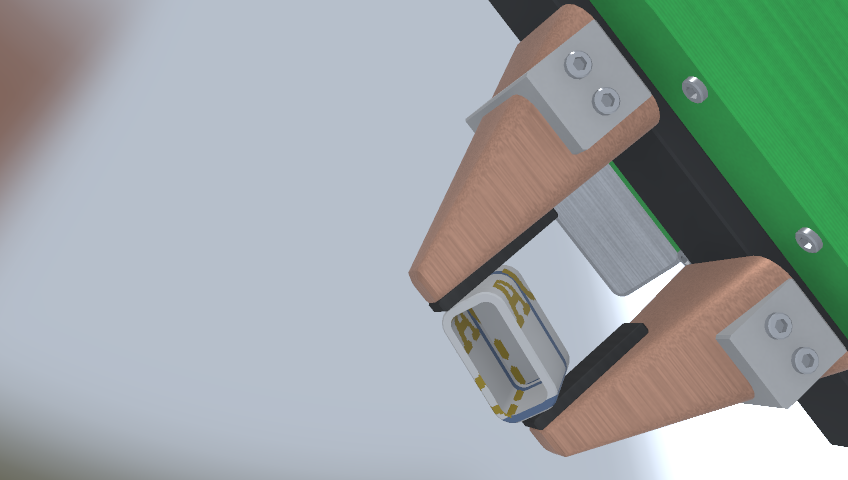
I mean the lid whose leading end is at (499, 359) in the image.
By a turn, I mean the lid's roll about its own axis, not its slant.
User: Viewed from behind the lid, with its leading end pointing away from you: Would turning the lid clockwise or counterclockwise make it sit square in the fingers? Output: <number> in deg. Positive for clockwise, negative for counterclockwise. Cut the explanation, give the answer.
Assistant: 7
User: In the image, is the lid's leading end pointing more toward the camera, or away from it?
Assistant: Toward
